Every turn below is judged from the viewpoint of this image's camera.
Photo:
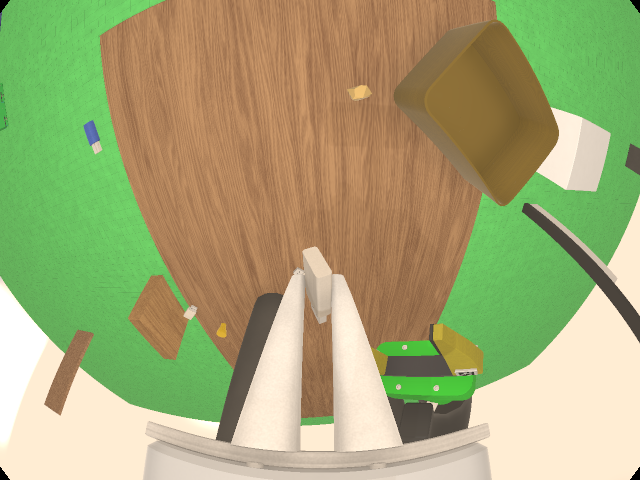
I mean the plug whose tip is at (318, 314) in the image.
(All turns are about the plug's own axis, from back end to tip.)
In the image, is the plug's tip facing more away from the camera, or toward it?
Away

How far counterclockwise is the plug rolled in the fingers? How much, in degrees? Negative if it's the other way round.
23
